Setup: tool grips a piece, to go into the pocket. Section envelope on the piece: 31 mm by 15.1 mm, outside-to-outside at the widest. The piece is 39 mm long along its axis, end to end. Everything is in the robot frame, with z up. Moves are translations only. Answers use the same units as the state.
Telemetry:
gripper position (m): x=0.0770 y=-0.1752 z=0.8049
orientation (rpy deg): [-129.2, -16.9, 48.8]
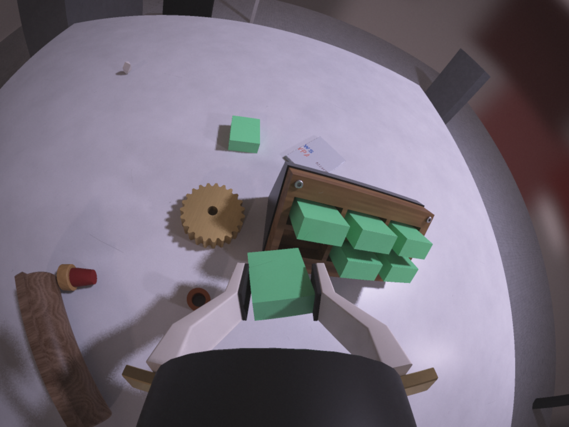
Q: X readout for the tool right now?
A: 0.0770

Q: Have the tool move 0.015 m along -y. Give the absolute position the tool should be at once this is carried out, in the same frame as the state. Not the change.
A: x=0.0770 y=-0.1902 z=0.8049
